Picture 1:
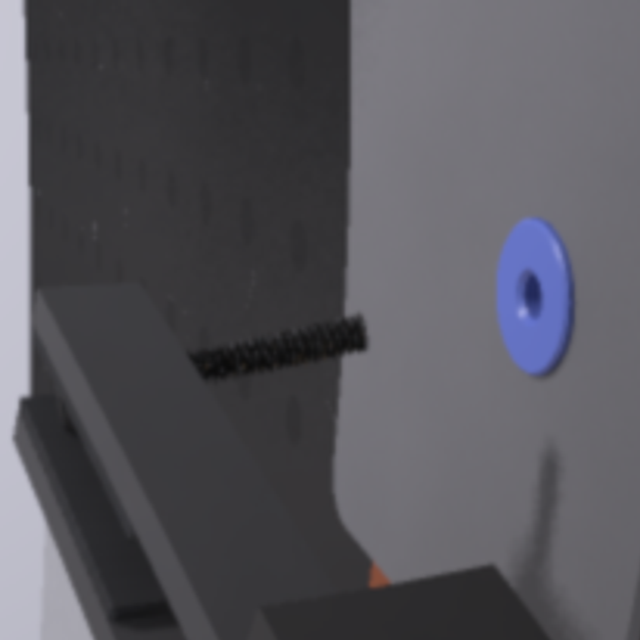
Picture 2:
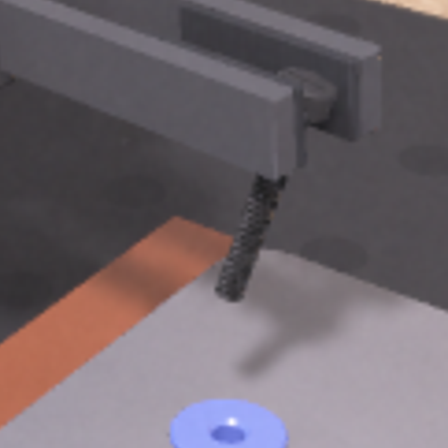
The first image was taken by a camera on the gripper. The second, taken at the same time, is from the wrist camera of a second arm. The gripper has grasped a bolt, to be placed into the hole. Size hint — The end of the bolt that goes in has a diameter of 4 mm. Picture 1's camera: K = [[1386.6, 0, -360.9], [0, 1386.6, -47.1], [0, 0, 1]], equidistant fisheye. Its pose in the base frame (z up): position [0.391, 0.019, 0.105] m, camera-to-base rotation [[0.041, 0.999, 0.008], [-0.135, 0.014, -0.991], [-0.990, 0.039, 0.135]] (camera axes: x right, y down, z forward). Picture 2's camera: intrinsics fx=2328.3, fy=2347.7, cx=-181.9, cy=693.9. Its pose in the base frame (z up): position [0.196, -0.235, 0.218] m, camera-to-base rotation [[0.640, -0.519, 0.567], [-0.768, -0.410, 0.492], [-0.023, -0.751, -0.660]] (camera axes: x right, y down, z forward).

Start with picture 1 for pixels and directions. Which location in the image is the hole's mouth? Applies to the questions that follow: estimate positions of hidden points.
(528, 297)
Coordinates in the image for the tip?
(363, 331)
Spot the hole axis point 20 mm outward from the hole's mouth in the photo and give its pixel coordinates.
(353, 317)
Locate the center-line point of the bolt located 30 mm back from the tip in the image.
(61, 393)
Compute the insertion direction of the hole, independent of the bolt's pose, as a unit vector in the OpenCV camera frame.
[0.99, -0.04, -0.14]
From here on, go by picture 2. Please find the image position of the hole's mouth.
(229, 430)
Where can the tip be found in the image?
(227, 294)
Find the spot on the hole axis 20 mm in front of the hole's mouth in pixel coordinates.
(243, 303)
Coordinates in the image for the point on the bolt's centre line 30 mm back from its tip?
(306, 83)
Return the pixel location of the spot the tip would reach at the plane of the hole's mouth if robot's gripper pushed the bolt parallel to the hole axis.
(214, 421)
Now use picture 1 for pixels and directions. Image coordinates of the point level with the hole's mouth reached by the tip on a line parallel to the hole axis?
(540, 311)
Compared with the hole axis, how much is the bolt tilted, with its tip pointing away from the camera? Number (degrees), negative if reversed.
-12
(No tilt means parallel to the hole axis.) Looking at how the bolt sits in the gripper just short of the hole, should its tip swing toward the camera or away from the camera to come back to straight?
Its tip should swing 12° away from the camera.
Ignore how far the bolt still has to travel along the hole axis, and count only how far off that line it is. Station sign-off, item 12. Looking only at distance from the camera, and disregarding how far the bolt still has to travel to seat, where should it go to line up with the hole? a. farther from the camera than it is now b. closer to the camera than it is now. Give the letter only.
a
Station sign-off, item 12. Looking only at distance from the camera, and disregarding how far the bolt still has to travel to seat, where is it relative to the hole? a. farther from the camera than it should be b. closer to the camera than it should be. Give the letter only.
b
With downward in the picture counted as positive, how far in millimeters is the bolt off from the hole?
+1.5 mm
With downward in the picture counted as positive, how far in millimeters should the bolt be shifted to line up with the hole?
-1.5 mm
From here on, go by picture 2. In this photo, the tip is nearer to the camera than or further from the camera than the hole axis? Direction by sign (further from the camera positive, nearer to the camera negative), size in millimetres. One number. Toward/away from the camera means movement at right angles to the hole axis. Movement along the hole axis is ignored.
1.9
